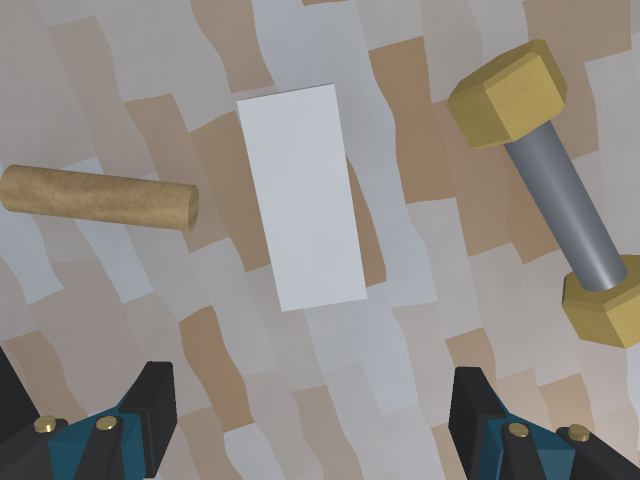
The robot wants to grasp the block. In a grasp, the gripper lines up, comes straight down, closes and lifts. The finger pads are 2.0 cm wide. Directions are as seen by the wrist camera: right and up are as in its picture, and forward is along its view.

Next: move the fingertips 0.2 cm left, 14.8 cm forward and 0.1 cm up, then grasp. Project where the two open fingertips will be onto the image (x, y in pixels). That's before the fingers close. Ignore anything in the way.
(242, 317) and (384, 320)

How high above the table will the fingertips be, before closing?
0.4 cm

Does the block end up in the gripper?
No.
